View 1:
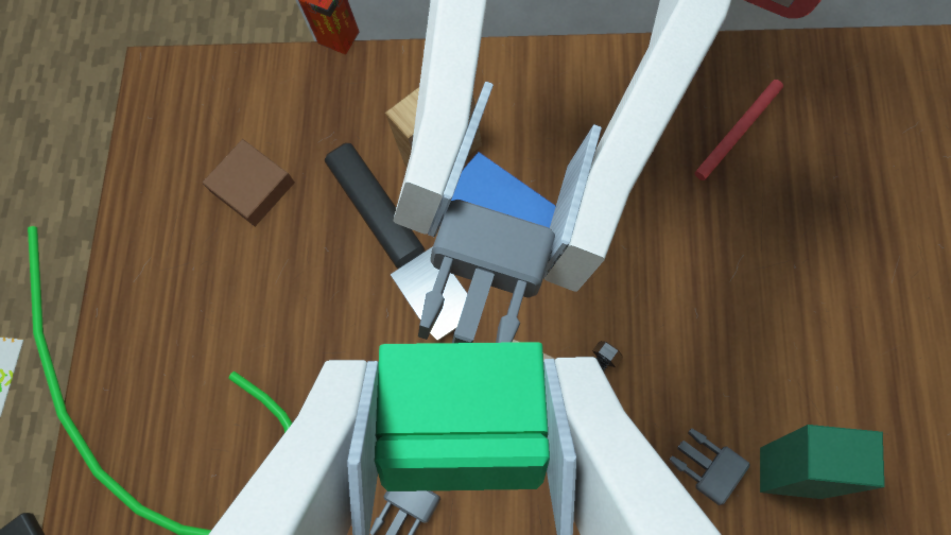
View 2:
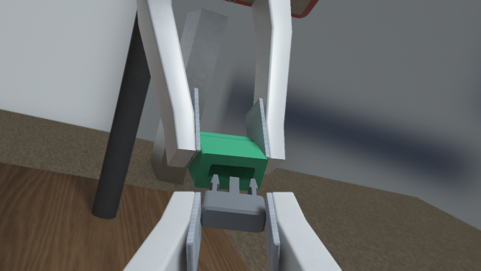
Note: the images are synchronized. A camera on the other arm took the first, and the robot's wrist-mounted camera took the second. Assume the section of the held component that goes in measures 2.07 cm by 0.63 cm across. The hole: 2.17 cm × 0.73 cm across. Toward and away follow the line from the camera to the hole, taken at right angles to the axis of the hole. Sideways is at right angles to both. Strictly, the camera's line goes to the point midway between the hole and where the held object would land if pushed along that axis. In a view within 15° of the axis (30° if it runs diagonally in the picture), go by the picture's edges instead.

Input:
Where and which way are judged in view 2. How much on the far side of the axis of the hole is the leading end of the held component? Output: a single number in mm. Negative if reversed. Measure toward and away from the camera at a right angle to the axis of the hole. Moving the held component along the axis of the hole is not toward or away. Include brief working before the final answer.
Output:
View 2: tip at [233, 182], hole at [231, 173]
View 1: tip at [461, 344], hole at [461, 361]
Let g be the gap along the axis, d the offset away from view 2's camera, and s the offset to the right in view 2
s ≈ -1.4 mm
In view 2 it looks 4.1 mm out along the axis: 0.57 g + 0.82 d + 0.01 s = 4.1
In view 1 it looks 3.5 mm out along the axis: 0.91 g - 0.32 d + 0.26 s = 3.5
Solving: g = 4.8 mm, d = 1.7 mm
Answer: +1.7
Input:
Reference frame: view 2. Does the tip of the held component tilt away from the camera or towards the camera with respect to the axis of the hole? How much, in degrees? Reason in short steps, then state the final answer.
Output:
Tip at [233, 182]
30 mm back along its center line: [233, 219]
If it were straight, that would be at [255, 223]
The difference has a component of 12.4 px towards the camera
At about 2.01 px/mm, that's 12.4 / 2.01 = 6.2 mm
Its back end leans asin(6.2 / 30) = 12° that way, so its tip points away from the camera
Answer: Away, 12°
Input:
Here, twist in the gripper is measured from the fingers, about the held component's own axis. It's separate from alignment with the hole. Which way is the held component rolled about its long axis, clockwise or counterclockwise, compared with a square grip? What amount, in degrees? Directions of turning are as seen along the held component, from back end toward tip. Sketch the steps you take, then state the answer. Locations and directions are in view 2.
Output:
Across its tip, its midline runs from [212, 180] to [254, 185]
Square in the fingers, that would run from [212, 182] to [254, 182]
So it's rolled about 7° clockwise
Answer: Clockwise, 7°
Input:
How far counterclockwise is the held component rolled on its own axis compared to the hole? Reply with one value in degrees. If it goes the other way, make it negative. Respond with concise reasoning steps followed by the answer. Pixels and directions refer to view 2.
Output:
Across its tip, its midline runs from [212, 180] to [254, 185]
Matched to the hole, that would run from [213, 178] to [253, 187]
So it's rolled about 7° counterclockwise
Answer: +7
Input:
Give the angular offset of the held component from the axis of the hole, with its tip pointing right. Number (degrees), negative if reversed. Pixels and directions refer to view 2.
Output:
+12
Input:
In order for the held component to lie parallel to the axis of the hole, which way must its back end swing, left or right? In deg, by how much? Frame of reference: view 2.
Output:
Right, 12°
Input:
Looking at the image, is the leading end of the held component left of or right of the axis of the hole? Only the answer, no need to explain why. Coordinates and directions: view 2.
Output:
Left
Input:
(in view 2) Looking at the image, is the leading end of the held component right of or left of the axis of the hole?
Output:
Left
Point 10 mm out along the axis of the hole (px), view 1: [460, 317]
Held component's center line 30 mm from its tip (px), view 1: [499, 226]
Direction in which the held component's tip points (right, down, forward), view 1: [-0.28, 0.84, -0.47]
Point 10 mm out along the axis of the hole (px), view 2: [238, 184]
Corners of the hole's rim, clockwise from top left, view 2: [210, 163], [255, 168], [251, 181], [207, 178]
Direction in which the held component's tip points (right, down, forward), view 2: [-0.01, -0.35, 0.94]
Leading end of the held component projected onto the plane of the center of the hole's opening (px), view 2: [230, 177]
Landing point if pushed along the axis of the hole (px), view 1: [461, 366]
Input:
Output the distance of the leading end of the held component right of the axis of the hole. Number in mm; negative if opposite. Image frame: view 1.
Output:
+0.1
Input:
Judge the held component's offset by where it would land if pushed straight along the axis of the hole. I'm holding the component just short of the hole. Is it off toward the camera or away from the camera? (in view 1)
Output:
It's off away from the camera.
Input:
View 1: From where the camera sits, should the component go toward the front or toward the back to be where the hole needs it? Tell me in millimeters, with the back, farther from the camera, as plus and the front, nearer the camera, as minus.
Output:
-2.2 mm
